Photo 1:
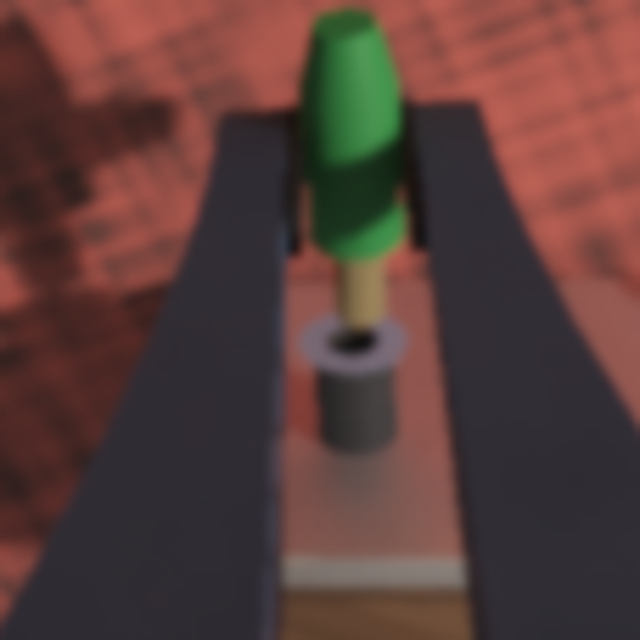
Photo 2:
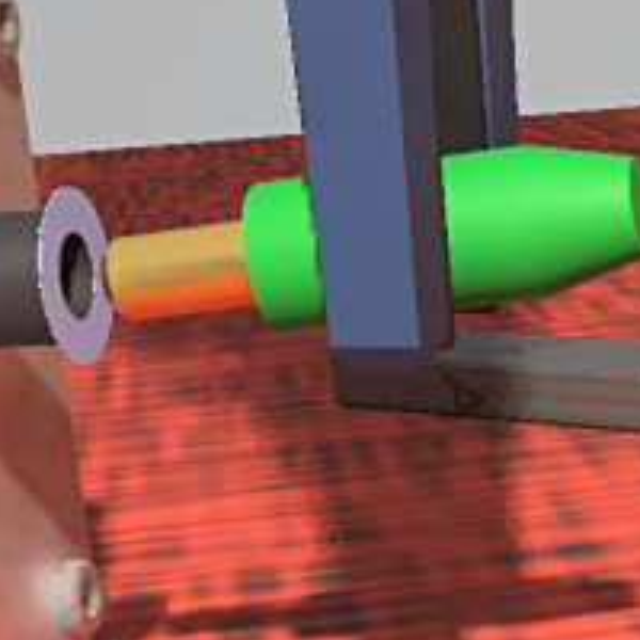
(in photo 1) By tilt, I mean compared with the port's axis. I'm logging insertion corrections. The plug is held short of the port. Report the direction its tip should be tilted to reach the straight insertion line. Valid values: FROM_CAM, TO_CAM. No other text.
TO_CAM
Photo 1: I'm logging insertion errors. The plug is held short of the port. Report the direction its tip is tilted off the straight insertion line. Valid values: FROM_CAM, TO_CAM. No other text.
FROM_CAM
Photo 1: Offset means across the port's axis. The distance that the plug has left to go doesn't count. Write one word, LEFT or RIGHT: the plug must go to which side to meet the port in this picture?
LEFT
